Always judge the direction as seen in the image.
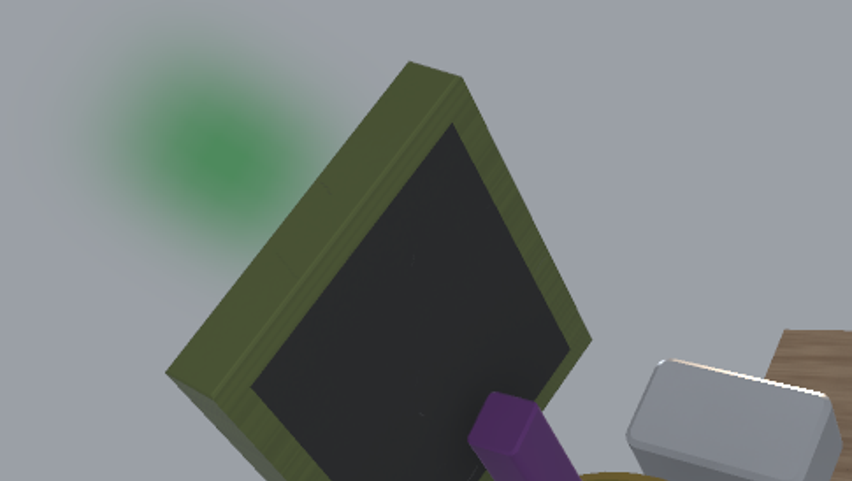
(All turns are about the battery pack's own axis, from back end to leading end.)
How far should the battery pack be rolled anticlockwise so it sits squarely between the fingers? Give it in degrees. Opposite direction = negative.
9.9
